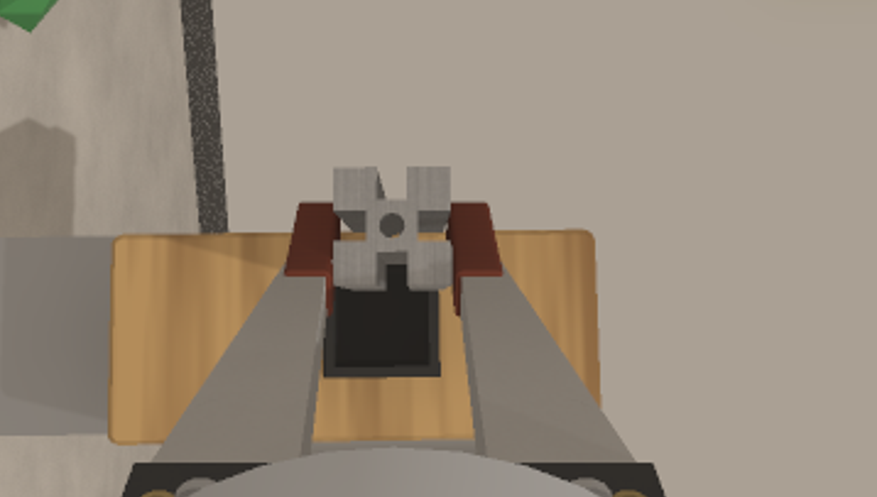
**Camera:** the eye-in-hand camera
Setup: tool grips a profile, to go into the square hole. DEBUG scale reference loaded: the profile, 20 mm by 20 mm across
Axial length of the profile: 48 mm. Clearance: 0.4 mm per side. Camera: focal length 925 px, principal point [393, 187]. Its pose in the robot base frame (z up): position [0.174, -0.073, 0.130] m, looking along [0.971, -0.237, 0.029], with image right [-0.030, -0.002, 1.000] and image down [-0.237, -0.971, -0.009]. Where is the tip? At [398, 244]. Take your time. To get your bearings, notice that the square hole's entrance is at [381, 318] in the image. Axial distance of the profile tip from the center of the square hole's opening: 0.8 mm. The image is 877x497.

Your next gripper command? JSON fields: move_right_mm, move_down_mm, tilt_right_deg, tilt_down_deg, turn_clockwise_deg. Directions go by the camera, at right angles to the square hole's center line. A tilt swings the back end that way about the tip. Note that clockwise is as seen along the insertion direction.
{"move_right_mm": -3.6, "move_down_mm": 16.3, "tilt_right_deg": 3, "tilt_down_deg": 1, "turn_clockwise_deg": -1}
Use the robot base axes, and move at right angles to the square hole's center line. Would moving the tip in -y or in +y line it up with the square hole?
-y
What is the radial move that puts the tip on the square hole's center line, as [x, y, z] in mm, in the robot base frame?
[-5.6, -15.3, -3.8]
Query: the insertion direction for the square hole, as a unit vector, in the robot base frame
[0.94, -0.34, 0.00]
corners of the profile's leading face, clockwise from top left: [352, 199], [443, 198], [443, 289], [352, 289]
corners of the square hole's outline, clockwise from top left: [333, 271], [428, 270], [429, 366], [334, 367]
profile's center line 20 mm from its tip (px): [395, 237]
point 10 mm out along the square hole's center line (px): [382, 320]
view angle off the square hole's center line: 2°
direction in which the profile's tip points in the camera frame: [0.03, 0.13, 0.99]
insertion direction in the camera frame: [-0.03, 0.11, 0.99]
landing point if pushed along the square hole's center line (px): [397, 244]
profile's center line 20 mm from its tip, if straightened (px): [401, 239]
